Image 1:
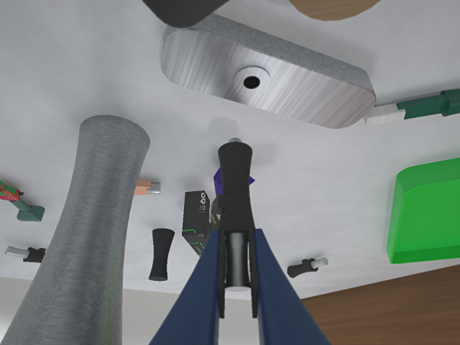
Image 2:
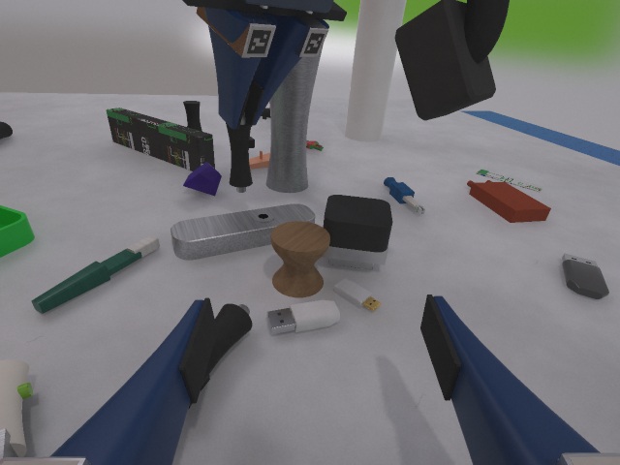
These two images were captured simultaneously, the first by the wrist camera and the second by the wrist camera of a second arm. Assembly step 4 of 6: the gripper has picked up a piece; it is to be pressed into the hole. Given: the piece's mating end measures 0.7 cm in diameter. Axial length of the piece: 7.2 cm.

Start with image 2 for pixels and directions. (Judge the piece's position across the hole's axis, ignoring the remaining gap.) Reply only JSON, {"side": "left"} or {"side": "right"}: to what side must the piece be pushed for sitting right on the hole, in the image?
{"side": "right"}
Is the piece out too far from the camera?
Yes
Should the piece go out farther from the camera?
No
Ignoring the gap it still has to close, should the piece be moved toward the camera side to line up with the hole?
Yes
